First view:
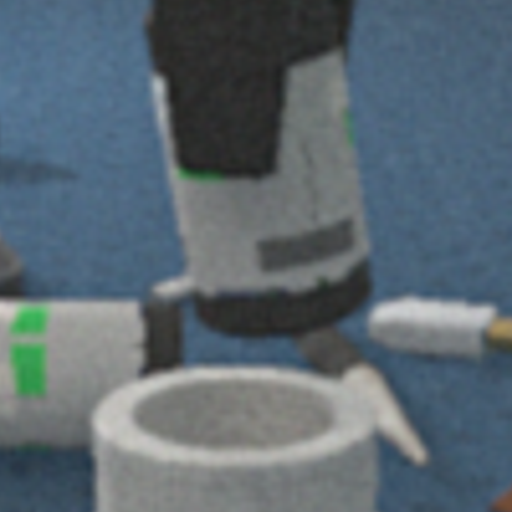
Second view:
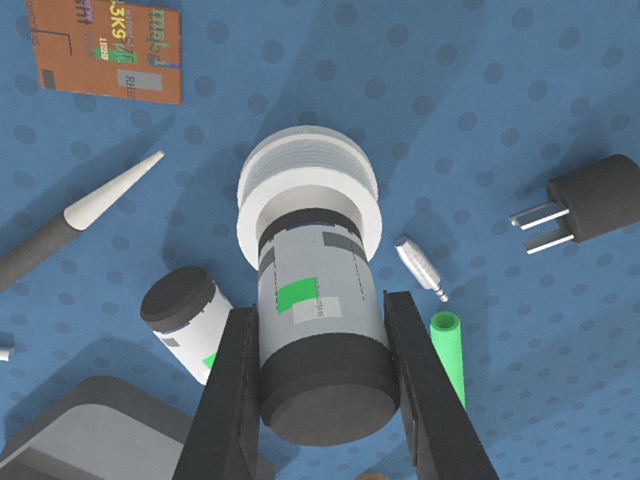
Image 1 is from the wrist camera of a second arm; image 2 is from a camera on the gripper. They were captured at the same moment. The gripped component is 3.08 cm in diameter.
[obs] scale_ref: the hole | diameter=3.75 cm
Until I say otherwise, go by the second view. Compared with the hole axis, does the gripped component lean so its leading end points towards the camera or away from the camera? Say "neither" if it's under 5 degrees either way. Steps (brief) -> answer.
Leading end at [309, 243]
50 mm back along its center line: [330, 398]
If it were straight, that would be at [317, 379]
The difference has a component of 23.1 px away from the camera
At about 3.03 px/mm, that's 23.1 / 3.03 = 7.6 mm
Its back end leans asin(7.6 / 50) = 9° that way, so its leading end points towards the camera
Answer: towards

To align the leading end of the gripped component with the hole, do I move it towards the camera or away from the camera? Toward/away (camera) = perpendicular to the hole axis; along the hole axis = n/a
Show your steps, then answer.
The second view: leading end at [309, 243], hole at [310, 233]
The first view: leading end at [286, 313], hole at [236, 412]
Let g be the gap along the axis, d the offset away from the second view's camera, and s the offset to the right in the second view
s ≈ -0.4 mm
In the second view it looks 3.1 mm out along the axis: 0.55 g + 0.83 d = 3.1
In the first view it looks 17.0 mm out along the axis: 0.94 g + 0.12 d - 0.32 s = 17.0
Solving: g = 19.1 mm, d = -8.9 mm
Answer: away
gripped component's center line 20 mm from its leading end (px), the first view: [268, 200]
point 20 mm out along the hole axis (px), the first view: [236, 303]
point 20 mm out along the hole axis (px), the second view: [312, 269]
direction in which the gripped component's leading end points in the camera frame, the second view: [-0.12, -0.66, 0.74]
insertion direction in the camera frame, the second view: [-0.06, -0.55, 0.83]
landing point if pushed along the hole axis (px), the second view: [307, 210]
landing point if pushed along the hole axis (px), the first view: [285, 417]
